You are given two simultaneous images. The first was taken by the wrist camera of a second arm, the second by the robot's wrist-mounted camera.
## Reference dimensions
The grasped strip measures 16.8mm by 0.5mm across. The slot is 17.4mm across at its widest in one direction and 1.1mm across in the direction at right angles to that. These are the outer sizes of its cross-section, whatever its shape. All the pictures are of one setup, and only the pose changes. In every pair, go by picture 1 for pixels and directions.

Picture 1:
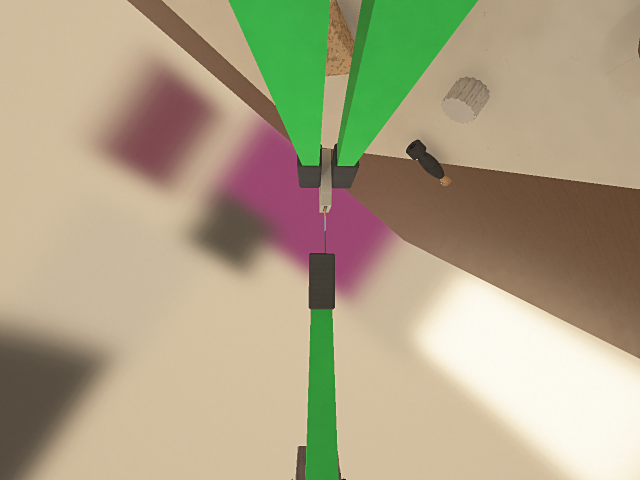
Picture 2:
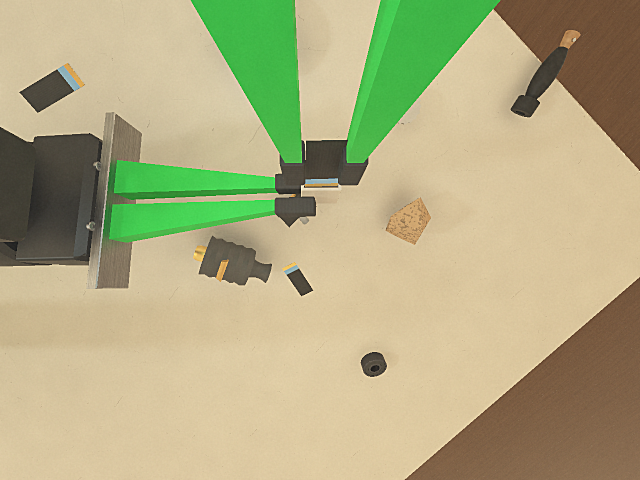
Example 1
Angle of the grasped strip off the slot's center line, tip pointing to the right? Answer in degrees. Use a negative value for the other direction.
0
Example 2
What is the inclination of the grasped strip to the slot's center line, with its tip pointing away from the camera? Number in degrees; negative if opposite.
-1
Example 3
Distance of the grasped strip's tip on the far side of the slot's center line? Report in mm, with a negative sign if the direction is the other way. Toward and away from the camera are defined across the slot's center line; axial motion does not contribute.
0.1
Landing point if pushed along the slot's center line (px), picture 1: (325, 209)

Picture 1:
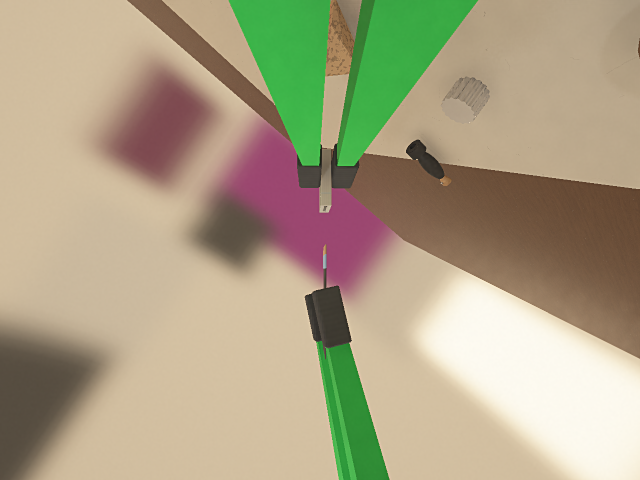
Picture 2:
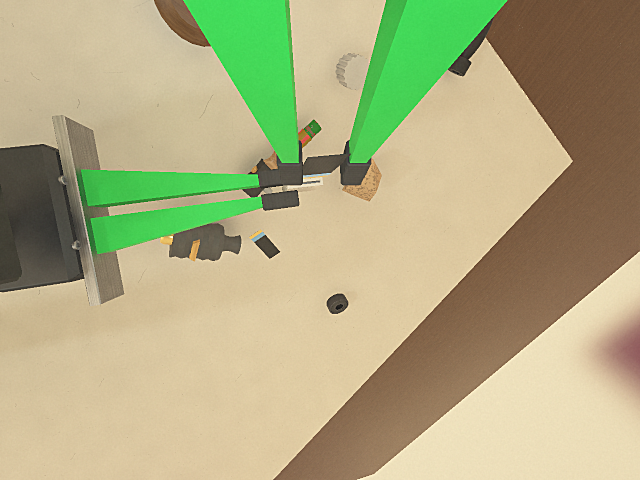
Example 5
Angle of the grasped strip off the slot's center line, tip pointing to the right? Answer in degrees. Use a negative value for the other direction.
0
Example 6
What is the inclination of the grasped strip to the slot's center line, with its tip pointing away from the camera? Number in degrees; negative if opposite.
4
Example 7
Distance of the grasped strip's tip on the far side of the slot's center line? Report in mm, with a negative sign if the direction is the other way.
-0.2
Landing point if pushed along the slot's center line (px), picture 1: (324, 209)

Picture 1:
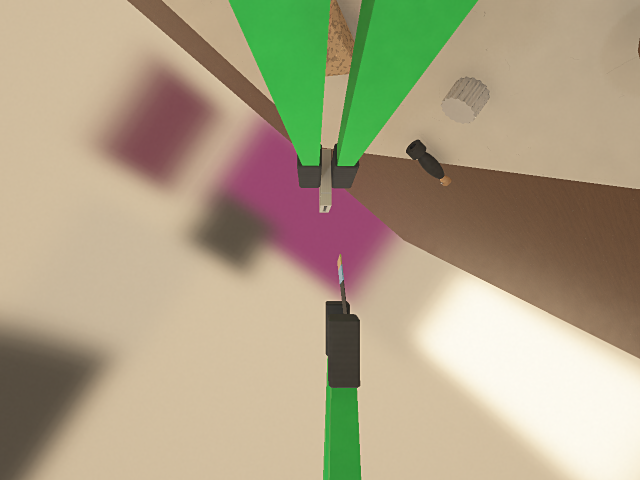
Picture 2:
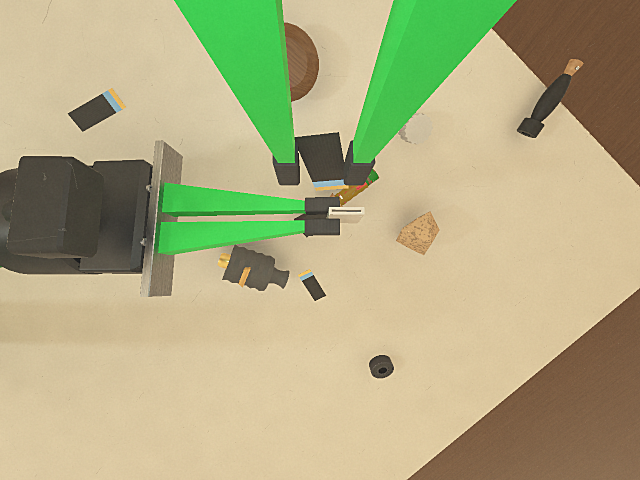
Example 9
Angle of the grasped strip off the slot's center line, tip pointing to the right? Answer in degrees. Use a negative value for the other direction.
-6
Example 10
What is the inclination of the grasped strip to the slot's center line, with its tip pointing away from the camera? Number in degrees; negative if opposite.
11
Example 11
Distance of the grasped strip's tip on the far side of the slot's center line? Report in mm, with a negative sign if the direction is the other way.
-9.9
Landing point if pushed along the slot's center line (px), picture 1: (339, 205)

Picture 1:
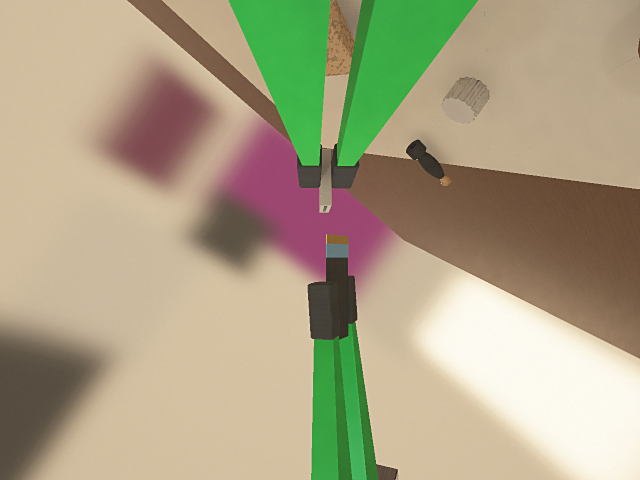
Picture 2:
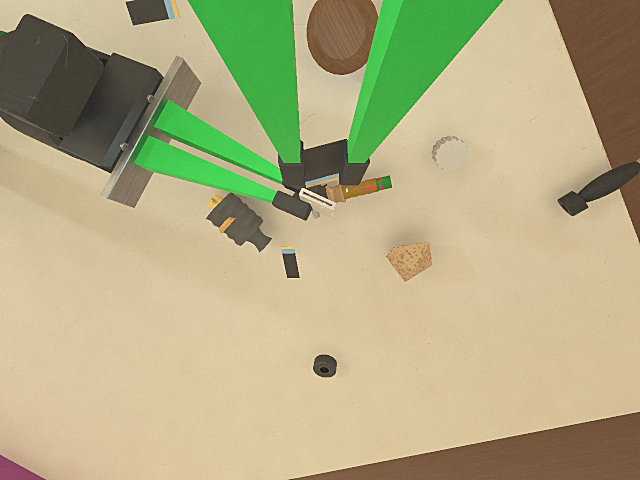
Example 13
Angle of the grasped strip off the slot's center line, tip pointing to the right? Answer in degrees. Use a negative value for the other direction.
0
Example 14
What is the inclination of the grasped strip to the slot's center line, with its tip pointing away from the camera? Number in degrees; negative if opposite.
0
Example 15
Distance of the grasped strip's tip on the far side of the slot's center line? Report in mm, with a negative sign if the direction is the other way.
0.2
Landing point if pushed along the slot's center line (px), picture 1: (337, 209)

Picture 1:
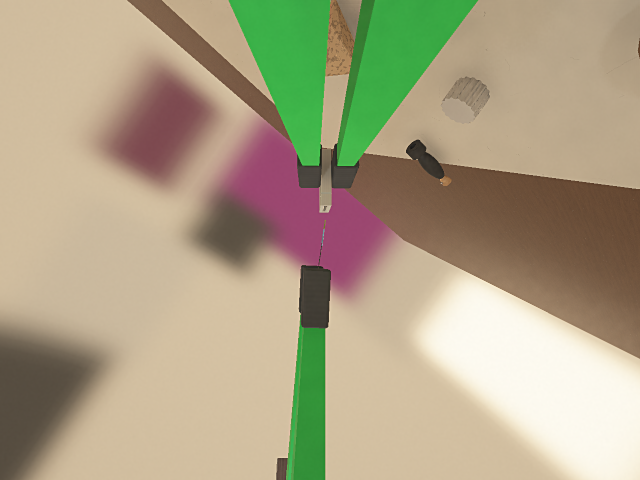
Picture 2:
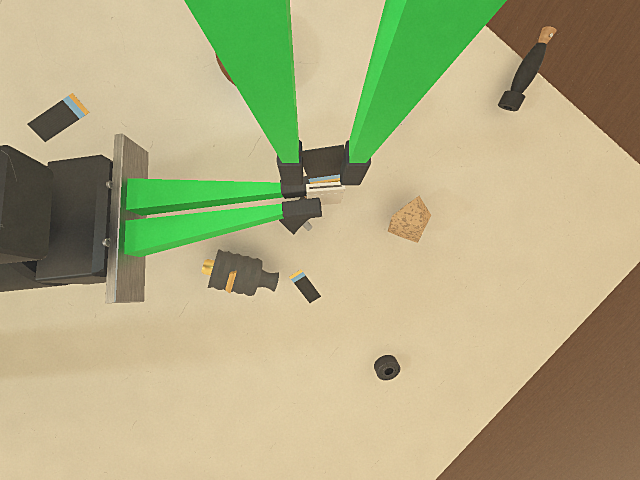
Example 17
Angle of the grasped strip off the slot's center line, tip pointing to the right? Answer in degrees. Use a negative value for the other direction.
8
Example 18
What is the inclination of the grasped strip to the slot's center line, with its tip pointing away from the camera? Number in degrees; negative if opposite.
7
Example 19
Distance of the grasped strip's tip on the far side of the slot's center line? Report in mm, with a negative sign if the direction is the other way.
0.1
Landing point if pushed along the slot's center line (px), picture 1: (324, 209)

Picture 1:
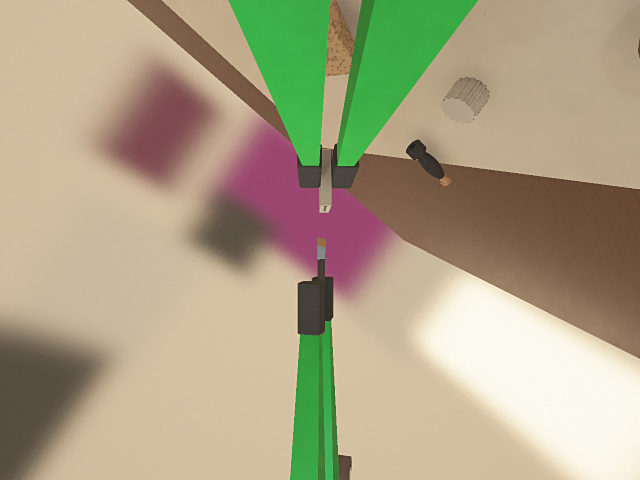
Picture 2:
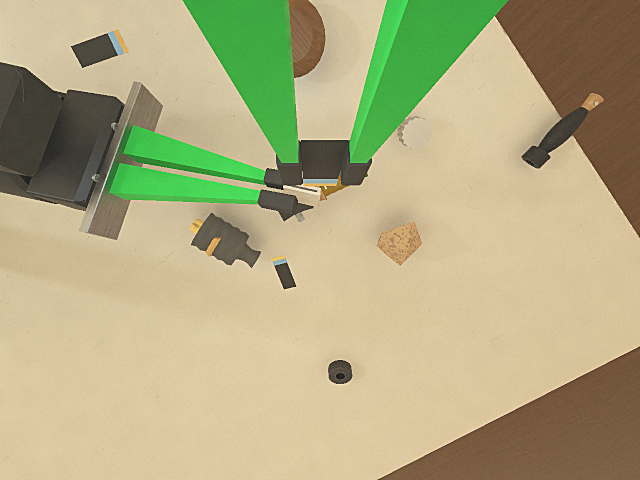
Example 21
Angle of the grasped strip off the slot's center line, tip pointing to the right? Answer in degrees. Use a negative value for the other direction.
0
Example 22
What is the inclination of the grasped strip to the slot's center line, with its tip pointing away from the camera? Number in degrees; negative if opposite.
0
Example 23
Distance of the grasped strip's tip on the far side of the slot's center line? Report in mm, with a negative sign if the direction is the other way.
9.9
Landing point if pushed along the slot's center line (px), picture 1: (321, 212)
